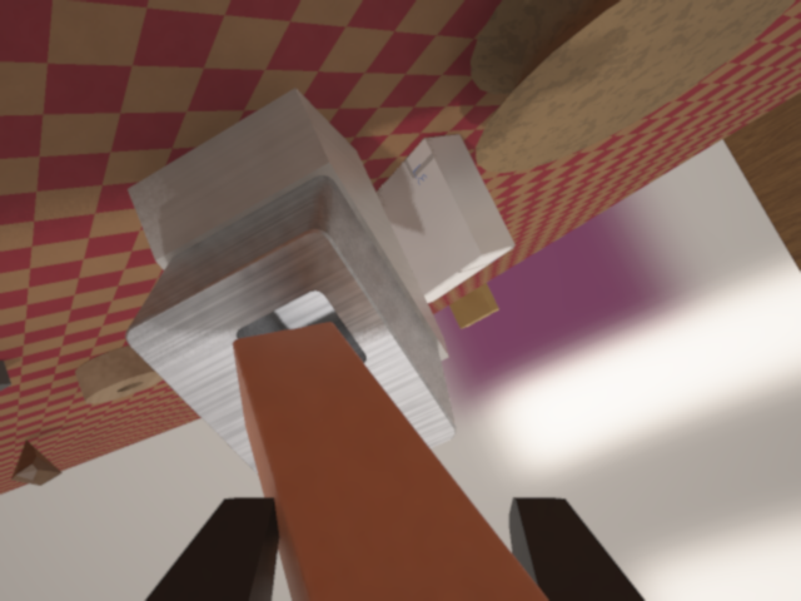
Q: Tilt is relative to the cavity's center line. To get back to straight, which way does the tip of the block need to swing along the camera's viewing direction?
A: Toward the camera

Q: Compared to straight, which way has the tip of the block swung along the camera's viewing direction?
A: Away from the camera

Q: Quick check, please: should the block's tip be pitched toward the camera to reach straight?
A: Yes

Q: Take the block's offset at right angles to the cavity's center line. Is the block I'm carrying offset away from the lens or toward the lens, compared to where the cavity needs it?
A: It's offset toward the lens.

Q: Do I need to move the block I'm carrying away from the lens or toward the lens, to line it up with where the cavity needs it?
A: I need to move it away from the lens.

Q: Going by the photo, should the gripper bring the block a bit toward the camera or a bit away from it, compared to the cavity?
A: A bit away from the camera, 2.3 mm.

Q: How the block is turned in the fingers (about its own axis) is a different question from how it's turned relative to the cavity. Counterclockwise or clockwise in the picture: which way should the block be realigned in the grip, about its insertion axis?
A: clockwise

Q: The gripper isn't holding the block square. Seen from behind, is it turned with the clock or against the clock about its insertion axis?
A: It's turned against the clock.

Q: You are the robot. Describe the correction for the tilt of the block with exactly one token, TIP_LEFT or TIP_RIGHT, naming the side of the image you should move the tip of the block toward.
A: TIP_RIGHT

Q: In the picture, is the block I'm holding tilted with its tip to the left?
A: Yes

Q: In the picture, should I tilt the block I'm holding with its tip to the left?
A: No

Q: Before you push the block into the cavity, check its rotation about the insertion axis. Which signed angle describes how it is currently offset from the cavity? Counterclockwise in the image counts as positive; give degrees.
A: -28°

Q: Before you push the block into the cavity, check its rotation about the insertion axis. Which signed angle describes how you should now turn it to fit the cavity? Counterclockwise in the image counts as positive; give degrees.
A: +28°

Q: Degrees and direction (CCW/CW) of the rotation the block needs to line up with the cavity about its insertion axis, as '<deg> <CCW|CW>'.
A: 28 CCW

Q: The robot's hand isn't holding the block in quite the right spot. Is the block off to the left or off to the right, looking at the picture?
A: It's off to the left.

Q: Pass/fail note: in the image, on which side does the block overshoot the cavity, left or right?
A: Left
